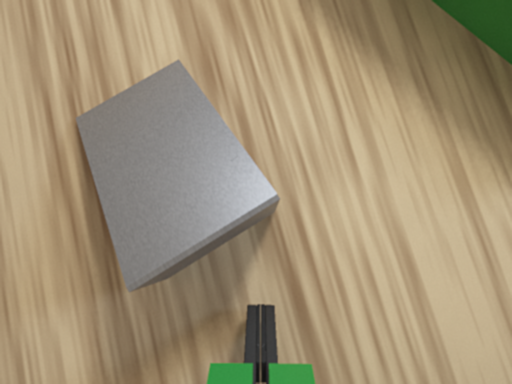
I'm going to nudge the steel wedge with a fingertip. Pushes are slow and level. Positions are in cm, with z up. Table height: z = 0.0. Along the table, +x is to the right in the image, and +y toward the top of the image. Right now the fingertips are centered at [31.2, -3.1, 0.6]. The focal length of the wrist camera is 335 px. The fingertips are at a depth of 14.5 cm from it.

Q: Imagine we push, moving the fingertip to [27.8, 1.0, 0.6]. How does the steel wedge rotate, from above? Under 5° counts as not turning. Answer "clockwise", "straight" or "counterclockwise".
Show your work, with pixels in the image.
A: The push goes from [260, 313] to [186, 218].
In the image, it goes mostly up.
The center of mass is at [180, 181]. Projected to the push's height, it's at [184, 185].
The push's line passes left of the center of mass.
Pushing up, left of the center of mass, turns it clockwise.
Answer: clockwise

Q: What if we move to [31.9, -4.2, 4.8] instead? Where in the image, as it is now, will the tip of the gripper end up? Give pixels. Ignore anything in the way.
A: [284, 379]

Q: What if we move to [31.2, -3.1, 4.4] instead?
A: [260, 336]
